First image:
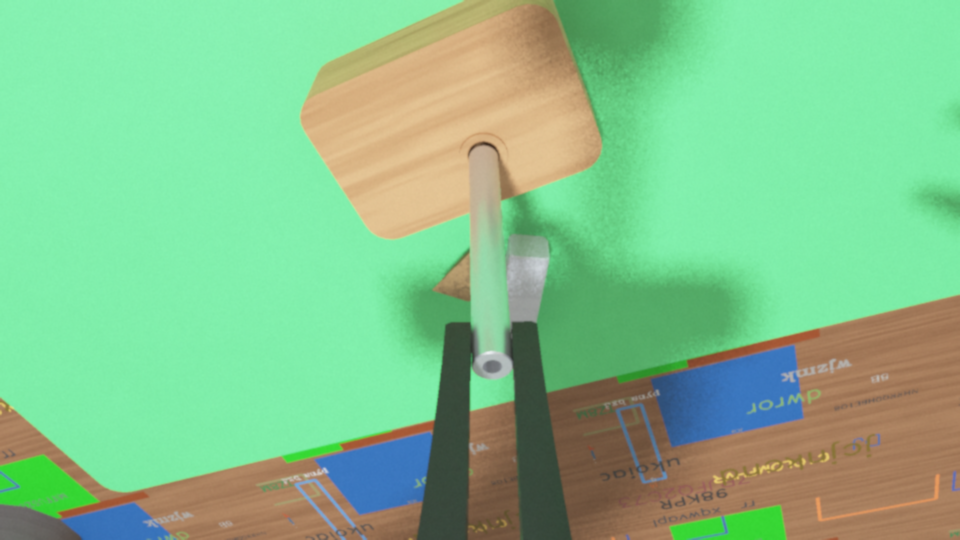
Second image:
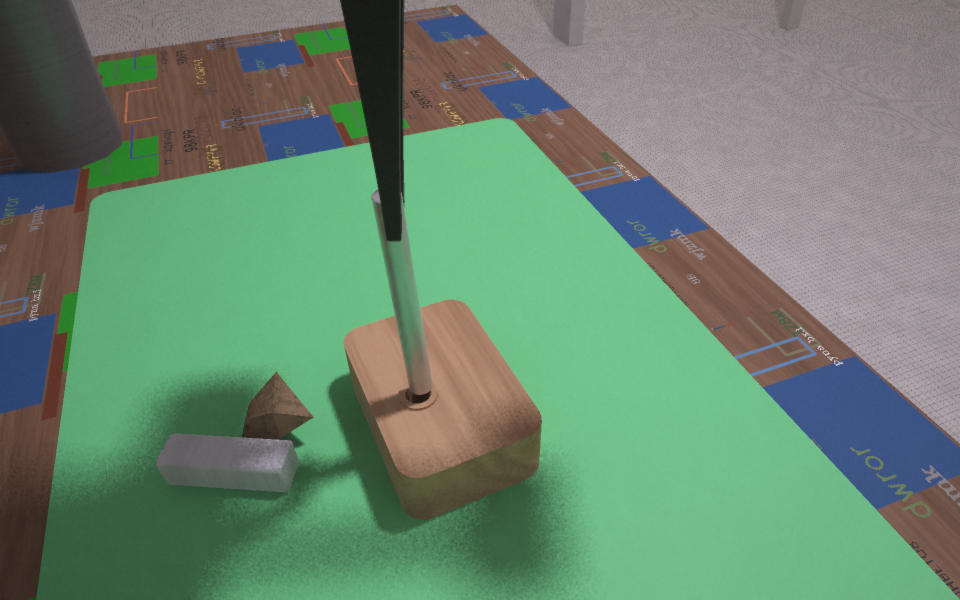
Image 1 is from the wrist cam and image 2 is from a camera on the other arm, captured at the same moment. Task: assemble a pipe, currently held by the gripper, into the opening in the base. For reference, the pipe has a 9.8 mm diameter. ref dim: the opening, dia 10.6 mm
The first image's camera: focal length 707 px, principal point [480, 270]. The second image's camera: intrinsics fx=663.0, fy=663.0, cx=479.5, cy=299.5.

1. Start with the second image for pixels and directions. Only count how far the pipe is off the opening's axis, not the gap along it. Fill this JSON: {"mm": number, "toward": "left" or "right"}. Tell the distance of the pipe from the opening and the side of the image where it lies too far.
{"mm": 1.6, "toward": "right"}

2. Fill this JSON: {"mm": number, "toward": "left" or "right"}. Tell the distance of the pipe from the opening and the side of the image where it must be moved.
{"mm": 1.6, "toward": "left"}

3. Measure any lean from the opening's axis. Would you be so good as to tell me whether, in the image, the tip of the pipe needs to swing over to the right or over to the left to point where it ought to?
It needs to swing 2° over to the left.
